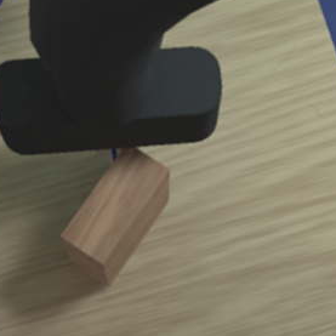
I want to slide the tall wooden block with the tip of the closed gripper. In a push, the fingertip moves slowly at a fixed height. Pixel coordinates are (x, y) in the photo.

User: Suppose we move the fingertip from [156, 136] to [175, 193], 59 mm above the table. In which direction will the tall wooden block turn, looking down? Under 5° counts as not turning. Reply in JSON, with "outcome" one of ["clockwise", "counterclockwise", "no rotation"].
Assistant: {"outcome": "clockwise"}
